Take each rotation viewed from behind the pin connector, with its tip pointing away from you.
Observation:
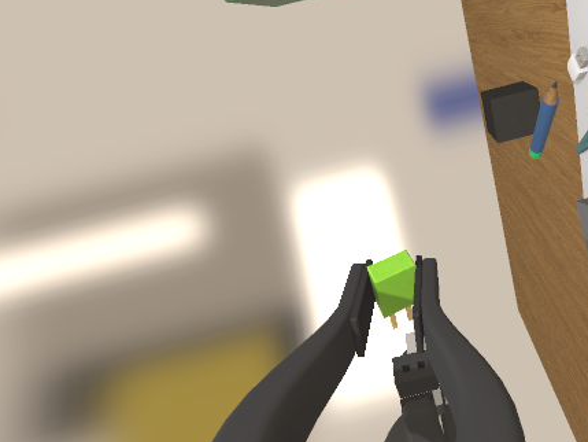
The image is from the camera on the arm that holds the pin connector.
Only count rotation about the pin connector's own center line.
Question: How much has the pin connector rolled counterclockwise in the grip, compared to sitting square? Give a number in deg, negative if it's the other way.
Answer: 26.1
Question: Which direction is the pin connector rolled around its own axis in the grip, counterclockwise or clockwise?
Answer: counterclockwise
